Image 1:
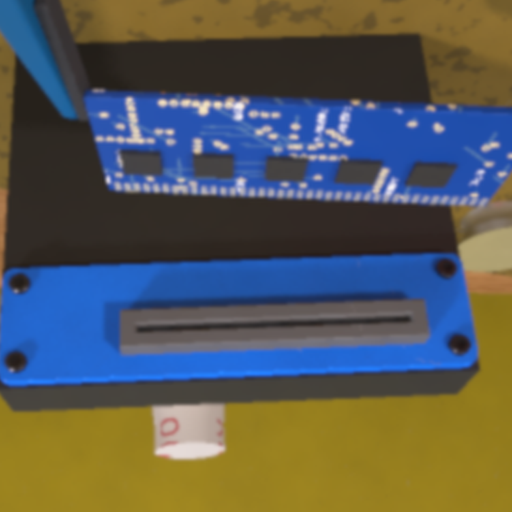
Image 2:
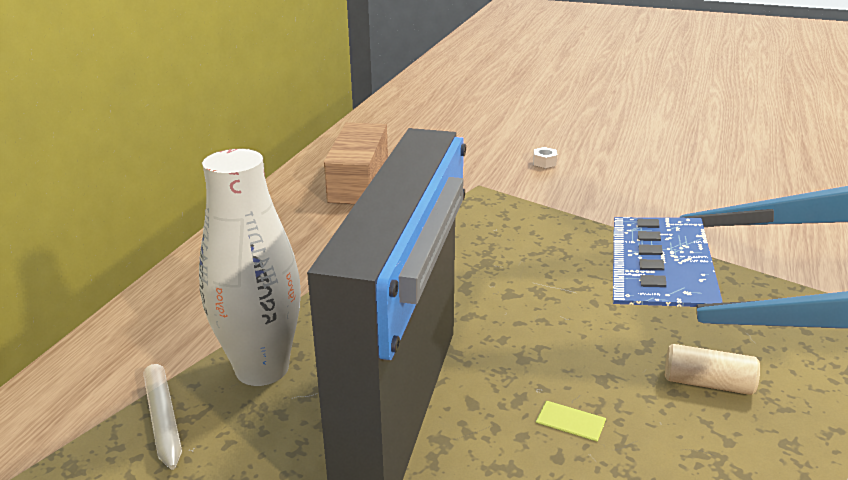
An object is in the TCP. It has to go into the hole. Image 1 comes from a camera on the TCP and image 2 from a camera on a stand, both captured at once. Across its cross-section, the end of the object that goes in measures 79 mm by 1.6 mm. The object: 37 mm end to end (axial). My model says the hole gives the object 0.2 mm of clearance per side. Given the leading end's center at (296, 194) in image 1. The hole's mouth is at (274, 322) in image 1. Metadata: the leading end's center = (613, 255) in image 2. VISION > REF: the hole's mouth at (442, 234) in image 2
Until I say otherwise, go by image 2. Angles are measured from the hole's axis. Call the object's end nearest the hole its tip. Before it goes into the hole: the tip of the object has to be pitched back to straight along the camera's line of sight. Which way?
Toward the lens
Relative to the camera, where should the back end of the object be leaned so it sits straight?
Away from the camera
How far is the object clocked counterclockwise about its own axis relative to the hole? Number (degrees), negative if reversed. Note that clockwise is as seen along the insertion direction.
-5
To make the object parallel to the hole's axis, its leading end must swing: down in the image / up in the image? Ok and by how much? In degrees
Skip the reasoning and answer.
5 degrees up
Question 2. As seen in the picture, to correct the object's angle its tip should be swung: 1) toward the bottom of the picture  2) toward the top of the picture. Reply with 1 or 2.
2
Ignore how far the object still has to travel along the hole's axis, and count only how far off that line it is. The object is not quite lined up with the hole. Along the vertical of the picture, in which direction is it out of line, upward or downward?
Downward
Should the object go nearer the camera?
Yes
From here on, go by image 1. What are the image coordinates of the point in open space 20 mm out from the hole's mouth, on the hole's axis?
(280, 294)
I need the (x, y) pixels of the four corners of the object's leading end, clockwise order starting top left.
(118, 184), (476, 199), (476, 206), (118, 190)
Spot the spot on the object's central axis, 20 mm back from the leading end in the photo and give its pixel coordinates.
(306, 150)
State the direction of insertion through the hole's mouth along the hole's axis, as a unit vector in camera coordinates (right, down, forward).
[-0.01, 0.39, 0.92]
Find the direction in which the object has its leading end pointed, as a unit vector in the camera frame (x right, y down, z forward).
[0.00, 0.30, 0.95]
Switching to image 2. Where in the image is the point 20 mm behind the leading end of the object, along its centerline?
(665, 256)
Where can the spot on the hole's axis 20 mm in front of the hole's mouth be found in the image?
(489, 239)
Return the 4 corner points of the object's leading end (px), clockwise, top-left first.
(613, 218), (612, 297), (612, 301), (613, 221)
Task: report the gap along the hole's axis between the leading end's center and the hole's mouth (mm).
70
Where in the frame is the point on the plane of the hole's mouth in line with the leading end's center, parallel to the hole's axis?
(443, 236)
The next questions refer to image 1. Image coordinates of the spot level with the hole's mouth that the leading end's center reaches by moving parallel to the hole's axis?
(271, 318)
